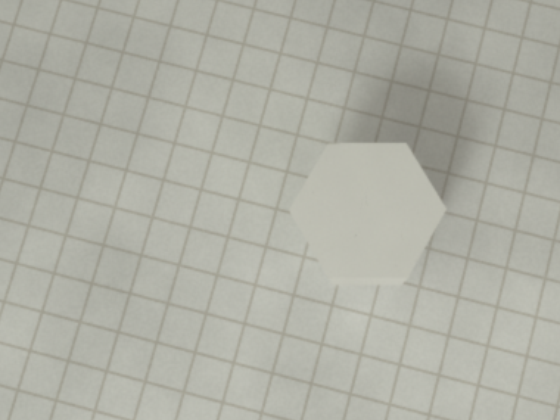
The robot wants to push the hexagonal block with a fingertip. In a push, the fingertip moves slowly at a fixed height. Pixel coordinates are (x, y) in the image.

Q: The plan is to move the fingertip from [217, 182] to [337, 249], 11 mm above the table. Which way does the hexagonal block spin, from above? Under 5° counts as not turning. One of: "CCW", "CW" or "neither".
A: CCW

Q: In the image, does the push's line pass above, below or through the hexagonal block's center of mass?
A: Below it

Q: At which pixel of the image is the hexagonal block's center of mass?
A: [367, 218]
